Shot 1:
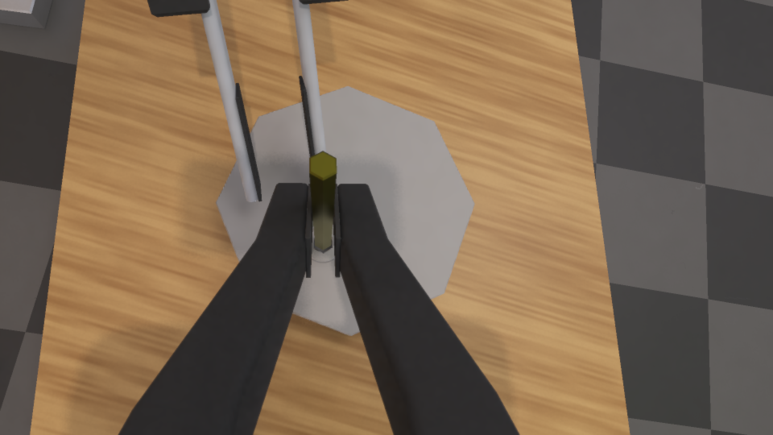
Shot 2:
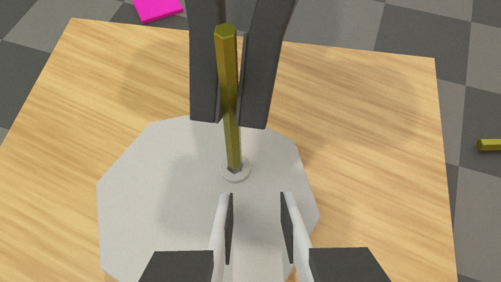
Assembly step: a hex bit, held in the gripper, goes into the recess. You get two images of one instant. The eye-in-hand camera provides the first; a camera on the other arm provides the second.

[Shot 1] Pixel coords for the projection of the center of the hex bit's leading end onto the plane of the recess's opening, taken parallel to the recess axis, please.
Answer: [323, 242]

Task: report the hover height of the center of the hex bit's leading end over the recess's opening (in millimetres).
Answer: 2 mm

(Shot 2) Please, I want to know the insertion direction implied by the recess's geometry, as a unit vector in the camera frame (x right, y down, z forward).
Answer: [0.00, 0.52, 0.86]

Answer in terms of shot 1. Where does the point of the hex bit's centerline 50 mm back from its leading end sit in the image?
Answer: [323, 200]

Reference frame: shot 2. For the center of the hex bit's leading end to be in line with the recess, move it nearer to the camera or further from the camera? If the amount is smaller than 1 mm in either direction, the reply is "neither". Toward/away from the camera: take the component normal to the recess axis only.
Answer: neither

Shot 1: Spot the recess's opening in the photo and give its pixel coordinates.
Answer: [323, 242]

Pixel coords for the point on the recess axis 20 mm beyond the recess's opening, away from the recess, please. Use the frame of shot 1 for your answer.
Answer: [323, 229]

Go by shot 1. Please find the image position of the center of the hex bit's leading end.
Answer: [323, 241]

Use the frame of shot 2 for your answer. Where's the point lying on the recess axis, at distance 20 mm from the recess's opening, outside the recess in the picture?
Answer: [233, 142]

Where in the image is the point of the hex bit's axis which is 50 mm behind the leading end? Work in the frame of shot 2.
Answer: [229, 89]

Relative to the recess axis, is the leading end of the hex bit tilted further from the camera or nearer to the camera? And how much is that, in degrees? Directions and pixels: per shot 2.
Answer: 0.0°

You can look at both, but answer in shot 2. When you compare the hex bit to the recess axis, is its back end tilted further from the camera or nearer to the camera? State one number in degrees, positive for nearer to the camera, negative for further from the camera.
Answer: 0.0

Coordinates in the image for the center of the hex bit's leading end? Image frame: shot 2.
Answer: [234, 163]

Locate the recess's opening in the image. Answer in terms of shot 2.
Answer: [235, 166]

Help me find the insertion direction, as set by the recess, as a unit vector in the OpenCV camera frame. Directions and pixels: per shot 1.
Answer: [-0.12, 0.23, 0.97]

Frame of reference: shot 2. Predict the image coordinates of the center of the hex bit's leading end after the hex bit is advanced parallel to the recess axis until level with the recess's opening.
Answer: [235, 166]
